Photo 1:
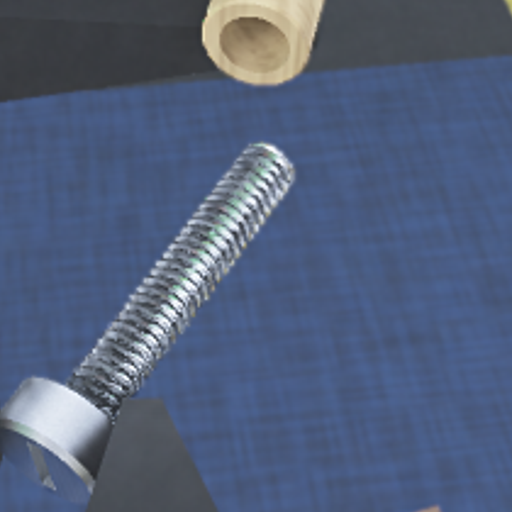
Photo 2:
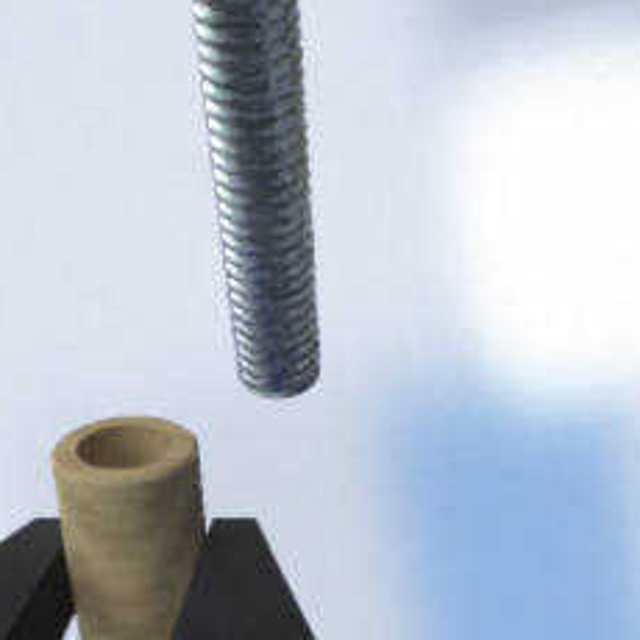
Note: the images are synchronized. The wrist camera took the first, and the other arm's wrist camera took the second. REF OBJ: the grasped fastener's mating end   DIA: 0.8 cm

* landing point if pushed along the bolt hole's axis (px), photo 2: [282, 427]
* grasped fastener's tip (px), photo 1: [270, 164]
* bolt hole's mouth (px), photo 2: [124, 446]
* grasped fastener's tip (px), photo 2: [279, 372]
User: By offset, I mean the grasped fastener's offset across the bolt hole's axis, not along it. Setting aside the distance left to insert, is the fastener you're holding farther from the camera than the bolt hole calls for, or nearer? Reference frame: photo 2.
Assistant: Farther
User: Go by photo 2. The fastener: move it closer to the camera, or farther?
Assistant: Closer
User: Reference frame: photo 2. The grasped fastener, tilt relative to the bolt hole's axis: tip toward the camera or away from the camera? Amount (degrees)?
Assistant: 18° away
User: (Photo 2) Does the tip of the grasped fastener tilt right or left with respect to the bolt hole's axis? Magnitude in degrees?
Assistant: 3° right
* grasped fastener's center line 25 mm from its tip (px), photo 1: [169, 298]
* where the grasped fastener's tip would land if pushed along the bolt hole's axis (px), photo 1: [278, 132]
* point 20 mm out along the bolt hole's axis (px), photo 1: [218, 169]
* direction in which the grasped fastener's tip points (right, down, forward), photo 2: [0.00, 0.62, 0.79]
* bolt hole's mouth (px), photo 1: [254, 45]
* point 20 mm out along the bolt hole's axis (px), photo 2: [98, 235]
